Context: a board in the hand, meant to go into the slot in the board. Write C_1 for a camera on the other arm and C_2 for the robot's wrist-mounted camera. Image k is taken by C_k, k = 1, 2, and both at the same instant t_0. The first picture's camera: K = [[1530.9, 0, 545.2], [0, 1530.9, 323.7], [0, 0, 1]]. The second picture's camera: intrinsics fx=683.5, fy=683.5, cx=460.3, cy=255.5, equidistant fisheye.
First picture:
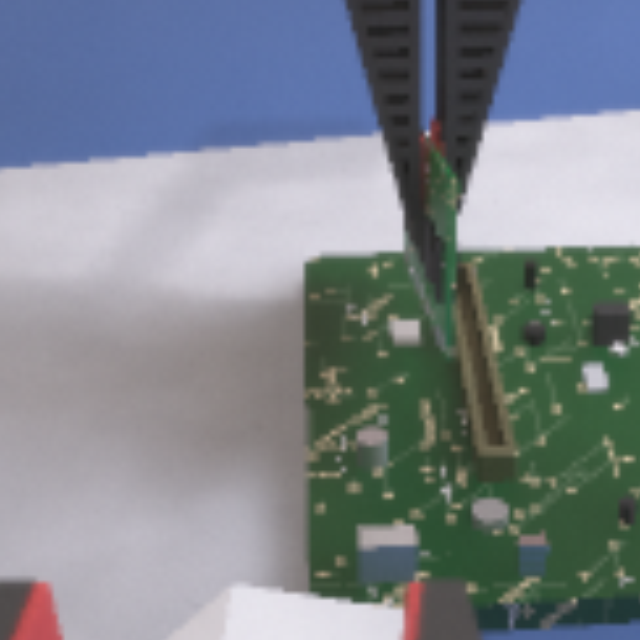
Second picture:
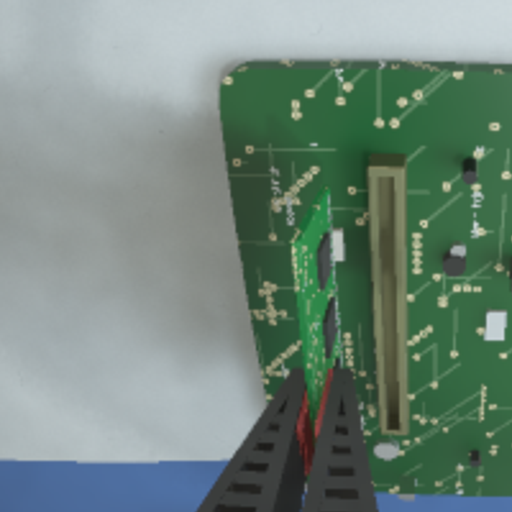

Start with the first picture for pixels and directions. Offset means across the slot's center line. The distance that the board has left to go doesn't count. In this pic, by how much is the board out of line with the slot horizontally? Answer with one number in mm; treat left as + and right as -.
+10.8 mm
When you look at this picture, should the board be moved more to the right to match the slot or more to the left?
right
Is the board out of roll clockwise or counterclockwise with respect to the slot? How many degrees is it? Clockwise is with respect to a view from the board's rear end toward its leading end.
Counterclockwise, 2°
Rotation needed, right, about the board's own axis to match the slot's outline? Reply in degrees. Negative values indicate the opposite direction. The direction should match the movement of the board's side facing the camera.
-2
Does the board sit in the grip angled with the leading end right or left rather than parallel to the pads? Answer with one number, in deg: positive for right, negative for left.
-3
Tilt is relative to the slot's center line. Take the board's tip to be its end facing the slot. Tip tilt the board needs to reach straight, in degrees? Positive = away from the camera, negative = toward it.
+13°
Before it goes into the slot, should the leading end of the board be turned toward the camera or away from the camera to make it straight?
away
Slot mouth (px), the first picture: [476, 346]
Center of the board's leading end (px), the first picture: [425, 305]
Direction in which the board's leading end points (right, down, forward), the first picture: [-0.05, 0.96, 0.29]
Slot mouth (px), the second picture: [389, 321]
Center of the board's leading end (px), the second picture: [338, 346]
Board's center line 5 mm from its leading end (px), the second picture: [335, 357]
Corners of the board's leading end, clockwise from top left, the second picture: [322, 193], [329, 192], [354, 470], [347, 470]
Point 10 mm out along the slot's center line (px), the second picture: [385, 349]
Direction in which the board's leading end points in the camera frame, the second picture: [-0.05, -0.35, 0.94]
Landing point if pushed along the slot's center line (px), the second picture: [344, 318]
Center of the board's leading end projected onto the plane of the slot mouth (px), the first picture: [425, 347]
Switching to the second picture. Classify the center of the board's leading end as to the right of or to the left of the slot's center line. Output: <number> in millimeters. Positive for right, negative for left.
-10.8
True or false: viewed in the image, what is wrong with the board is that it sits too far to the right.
False
